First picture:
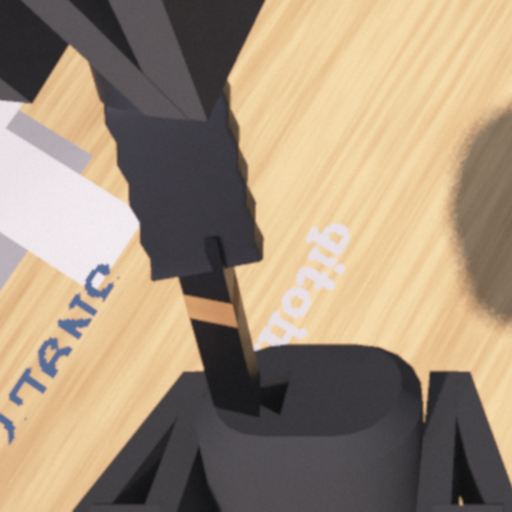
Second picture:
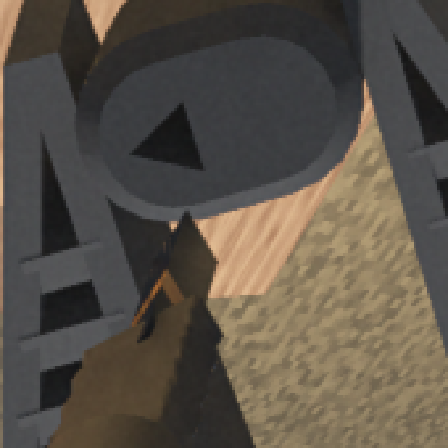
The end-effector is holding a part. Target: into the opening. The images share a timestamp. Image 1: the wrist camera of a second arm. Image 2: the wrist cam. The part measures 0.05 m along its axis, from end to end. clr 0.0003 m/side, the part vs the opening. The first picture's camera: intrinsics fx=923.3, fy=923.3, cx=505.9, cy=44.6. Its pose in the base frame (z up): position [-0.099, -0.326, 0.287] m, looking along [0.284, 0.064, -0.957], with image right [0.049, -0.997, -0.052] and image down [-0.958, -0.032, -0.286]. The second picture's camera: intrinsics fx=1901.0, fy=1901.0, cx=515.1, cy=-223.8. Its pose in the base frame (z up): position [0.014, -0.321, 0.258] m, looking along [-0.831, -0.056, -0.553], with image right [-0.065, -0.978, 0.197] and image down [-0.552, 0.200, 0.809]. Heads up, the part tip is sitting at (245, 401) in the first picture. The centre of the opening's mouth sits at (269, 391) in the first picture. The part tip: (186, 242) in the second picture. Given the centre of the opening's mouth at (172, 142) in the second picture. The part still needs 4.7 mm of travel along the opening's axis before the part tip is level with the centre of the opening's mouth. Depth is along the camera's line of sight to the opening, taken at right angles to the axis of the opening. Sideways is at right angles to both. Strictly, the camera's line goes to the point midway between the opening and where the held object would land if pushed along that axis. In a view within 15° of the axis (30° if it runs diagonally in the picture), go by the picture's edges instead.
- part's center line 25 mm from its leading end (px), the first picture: (178, 138)
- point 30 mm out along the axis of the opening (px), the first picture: (222, 94)
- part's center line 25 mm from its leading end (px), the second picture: (123, 435)
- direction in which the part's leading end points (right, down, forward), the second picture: [-0.04, -0.17, 0.98]
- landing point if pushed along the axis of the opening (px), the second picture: (192, 215)
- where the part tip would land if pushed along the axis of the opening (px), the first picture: (252, 442)
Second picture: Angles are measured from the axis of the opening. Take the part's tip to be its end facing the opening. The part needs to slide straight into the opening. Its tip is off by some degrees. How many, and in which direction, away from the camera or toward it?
2 degrees, toward the camera.
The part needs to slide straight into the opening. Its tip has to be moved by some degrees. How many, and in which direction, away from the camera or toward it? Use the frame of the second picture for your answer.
2 degrees, away from the camera.
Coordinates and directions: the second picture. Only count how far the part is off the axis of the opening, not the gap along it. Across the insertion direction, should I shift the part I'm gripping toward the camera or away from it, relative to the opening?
I should shift it toward the camera.
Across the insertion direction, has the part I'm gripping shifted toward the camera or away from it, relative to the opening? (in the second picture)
It has shifted away from the camera.
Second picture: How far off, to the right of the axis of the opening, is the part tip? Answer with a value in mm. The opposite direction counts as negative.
2.5
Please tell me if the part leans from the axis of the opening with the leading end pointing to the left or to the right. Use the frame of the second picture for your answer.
right
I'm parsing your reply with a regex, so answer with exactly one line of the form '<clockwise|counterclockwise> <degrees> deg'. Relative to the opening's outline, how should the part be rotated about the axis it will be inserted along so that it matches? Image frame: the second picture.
clockwise 13 deg
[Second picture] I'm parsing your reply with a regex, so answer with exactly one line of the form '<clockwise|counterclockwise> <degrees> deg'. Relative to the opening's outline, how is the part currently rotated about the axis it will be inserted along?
counterclockwise 13 deg
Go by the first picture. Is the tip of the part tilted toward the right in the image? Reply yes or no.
yes
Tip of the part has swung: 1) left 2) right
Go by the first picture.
2
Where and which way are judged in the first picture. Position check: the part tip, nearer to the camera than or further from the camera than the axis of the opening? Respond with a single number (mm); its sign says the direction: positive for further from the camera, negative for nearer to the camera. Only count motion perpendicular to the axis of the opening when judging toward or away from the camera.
-5.0
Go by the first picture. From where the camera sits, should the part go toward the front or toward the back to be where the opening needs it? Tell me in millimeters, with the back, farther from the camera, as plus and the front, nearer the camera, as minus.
+5.0 mm
